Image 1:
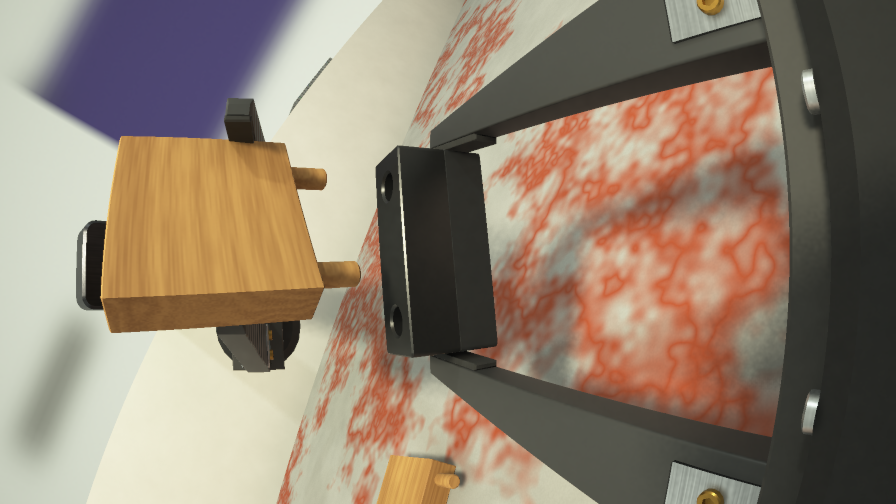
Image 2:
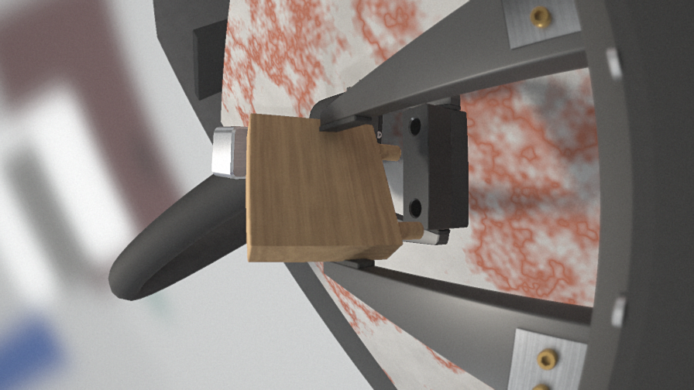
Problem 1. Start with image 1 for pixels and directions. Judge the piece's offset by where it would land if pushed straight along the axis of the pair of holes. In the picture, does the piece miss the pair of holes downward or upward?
It misses upward in the picture.

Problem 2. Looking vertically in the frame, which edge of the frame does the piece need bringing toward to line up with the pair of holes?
The bottom edge

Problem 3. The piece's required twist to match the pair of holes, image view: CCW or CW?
CW

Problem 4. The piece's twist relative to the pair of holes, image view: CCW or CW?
CCW

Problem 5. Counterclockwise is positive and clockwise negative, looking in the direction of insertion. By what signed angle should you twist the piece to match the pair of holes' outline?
-32°

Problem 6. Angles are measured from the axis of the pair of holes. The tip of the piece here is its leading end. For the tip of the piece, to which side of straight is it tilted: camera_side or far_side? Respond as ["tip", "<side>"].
["tip", "far_side"]

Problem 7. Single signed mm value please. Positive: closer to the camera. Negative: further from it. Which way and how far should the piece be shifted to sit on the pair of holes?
11.2

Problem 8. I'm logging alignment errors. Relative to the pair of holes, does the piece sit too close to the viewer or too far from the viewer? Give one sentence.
It sits too far from the viewer.

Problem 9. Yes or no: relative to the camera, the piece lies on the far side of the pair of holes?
Yes

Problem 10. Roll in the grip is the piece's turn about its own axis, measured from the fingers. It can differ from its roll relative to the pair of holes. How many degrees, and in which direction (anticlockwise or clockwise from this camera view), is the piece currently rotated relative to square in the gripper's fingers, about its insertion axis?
32°, anticlockwise

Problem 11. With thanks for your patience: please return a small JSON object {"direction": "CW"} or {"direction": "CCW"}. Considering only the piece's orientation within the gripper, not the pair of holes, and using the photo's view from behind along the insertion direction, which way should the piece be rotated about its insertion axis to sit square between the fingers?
{"direction": "CW"}
